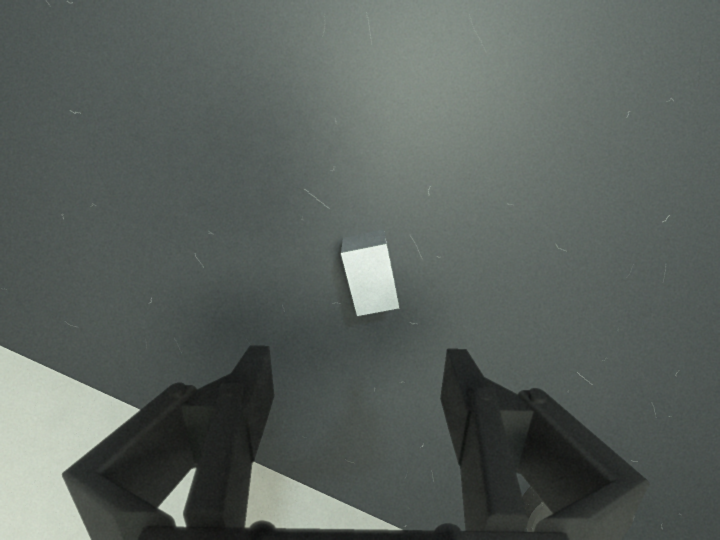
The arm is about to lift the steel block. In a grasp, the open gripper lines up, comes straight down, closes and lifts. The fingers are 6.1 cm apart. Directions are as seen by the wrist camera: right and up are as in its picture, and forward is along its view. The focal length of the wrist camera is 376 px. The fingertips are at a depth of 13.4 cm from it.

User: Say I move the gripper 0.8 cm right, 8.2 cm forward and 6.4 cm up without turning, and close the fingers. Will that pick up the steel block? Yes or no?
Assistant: No

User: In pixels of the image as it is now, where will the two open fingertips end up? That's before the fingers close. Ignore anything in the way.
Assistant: [318, 221] and [424, 223]
